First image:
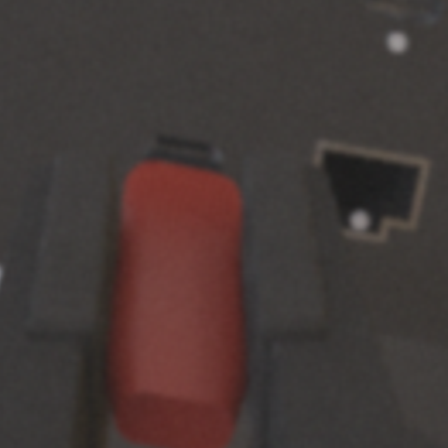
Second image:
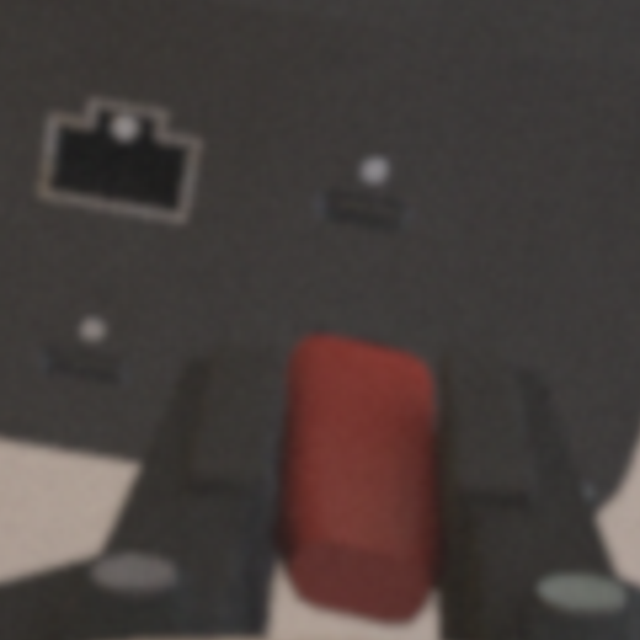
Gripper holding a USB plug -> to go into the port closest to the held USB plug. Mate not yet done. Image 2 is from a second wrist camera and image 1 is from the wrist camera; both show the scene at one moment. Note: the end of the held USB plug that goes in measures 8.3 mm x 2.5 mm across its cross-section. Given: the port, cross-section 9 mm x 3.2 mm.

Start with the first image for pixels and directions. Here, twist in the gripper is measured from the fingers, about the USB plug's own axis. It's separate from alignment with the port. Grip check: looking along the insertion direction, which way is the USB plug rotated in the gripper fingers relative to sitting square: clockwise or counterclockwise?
Clockwise
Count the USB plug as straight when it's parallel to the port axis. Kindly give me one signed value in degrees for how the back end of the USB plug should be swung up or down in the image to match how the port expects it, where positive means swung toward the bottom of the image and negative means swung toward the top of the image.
-15°
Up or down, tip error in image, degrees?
Up 15°
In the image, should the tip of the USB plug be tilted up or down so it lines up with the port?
down
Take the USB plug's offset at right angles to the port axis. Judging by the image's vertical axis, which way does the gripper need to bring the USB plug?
Down
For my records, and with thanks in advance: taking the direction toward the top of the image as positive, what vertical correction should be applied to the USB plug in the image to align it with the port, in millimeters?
-2.2 mm
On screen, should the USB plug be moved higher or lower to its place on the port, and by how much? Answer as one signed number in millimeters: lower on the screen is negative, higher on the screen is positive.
-2.2 mm
